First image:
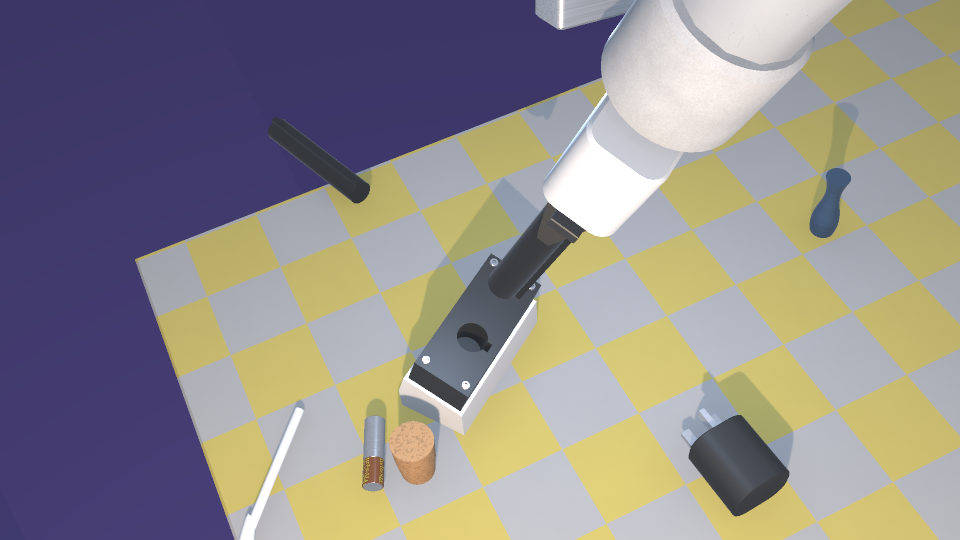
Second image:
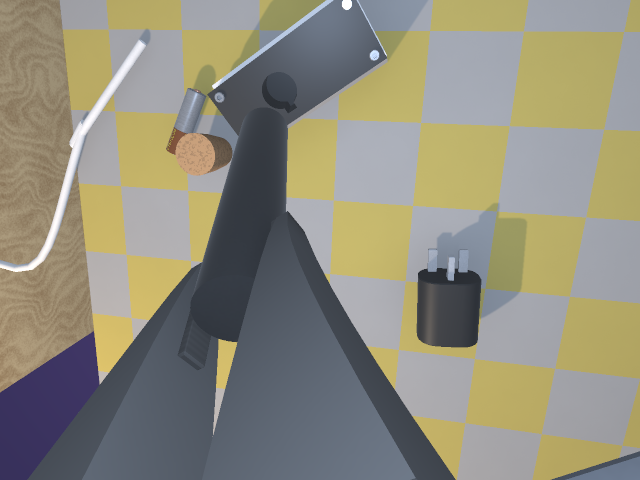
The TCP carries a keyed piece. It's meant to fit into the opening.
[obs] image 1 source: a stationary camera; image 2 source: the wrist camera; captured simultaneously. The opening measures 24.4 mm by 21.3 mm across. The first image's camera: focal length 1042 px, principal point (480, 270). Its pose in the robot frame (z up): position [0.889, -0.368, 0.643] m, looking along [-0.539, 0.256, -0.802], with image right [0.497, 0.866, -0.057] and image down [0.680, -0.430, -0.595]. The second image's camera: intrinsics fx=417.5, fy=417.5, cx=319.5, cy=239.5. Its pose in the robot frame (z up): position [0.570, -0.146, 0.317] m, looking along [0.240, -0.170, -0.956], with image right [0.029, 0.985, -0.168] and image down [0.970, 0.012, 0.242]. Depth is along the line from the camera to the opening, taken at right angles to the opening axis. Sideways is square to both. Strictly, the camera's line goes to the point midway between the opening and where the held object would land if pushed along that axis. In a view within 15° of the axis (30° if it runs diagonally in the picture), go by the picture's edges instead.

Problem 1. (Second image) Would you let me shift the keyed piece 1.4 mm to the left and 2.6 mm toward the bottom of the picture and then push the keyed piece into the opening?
Not yet. That move goes the wrong way. Tilt the keyed piece's tail end 4° to the left and 6° toward the top of the picture, pivoting on its tip. Move the keyed piece 1.4 mm to the left and 2.6 mm toward the top of the picture. Then guide it straight in.
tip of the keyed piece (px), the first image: (503, 283)
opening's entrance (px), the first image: (472, 337)
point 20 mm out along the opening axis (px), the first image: (478, 325)
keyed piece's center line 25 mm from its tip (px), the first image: (517, 267)
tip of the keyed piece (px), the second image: (264, 130)
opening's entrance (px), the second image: (279, 90)
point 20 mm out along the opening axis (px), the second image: (276, 96)
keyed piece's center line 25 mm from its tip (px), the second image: (261, 153)
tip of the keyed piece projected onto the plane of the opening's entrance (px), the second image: (281, 95)
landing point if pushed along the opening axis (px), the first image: (475, 340)
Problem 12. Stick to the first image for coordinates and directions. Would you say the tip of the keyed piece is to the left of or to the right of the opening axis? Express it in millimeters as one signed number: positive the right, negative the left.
2.9
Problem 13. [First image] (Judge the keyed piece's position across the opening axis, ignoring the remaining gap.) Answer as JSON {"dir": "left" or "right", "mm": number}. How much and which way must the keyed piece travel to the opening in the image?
{"dir": "left", "mm": 2.9}
